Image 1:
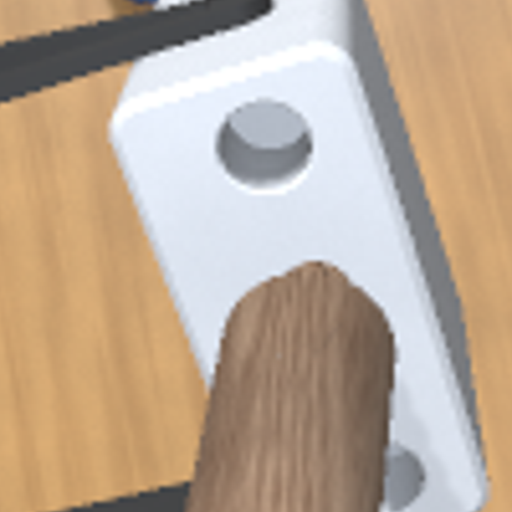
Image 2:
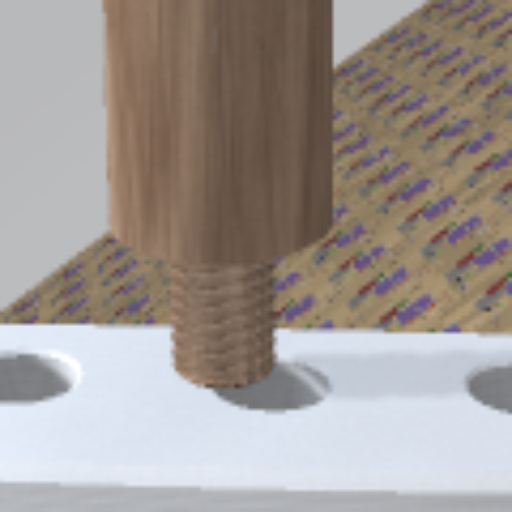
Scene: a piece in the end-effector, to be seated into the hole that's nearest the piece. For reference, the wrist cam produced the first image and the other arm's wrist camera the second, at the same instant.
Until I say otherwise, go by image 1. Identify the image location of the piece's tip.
(316, 295)
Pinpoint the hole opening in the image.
(326, 323)
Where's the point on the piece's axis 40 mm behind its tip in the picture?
(291, 464)
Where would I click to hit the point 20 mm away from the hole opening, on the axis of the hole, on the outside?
(324, 400)
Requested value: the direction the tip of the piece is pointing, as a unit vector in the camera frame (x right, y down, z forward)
[0.10, -0.43, 0.90]
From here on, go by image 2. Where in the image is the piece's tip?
(224, 365)
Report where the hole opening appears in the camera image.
(272, 381)
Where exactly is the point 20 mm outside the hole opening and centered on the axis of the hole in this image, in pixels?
(275, 180)
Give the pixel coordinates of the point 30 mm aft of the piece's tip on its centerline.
(218, 57)
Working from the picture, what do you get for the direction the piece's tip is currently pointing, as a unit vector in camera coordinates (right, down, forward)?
[-0.01, 0.89, 0.46]
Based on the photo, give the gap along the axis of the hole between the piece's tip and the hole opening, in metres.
0.0015 m
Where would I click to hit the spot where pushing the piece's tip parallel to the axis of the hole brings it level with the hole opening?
(224, 379)
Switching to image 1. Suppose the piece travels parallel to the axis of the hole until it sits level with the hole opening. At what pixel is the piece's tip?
(316, 290)
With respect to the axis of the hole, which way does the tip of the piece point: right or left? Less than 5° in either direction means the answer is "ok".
ok
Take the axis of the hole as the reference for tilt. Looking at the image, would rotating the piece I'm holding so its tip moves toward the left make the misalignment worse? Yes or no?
No
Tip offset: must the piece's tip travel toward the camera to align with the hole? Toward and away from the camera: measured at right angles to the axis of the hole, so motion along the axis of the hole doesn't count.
no
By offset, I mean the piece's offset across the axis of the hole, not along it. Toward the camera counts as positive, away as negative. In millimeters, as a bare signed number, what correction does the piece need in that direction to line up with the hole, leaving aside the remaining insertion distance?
-4.4
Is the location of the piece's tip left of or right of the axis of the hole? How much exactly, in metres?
left, 0.0013 m
